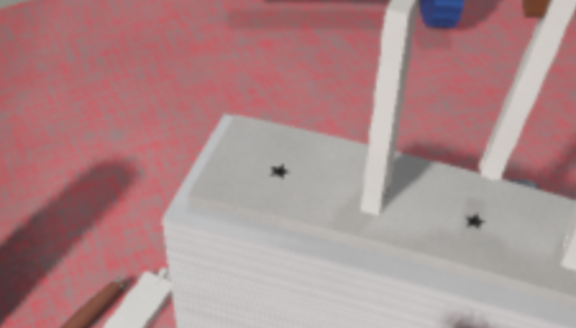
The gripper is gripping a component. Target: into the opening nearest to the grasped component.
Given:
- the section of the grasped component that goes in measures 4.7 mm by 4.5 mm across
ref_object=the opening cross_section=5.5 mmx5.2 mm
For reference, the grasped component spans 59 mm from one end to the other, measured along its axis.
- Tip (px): [487, 173]
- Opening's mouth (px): [474, 221]
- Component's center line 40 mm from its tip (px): [546, 35]
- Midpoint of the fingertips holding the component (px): [559, 14]
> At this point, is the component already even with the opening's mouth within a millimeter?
No
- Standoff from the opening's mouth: 10.5 mm
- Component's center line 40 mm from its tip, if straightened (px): [526, 28]
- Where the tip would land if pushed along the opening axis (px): [479, 205]
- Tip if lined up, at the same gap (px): [483, 189]
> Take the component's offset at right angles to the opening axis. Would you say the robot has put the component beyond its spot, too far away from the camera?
Yes
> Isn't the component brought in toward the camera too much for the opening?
No
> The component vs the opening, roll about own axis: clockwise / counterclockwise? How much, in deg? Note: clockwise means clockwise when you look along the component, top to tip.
Unclear from this view: somewhere between 37° clockwise and 6° counterclockwise. I'd look again from closer, or from another side.
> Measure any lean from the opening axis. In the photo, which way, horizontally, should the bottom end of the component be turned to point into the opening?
Right
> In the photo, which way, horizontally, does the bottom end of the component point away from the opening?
Left
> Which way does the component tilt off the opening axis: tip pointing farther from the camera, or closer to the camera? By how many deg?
0°
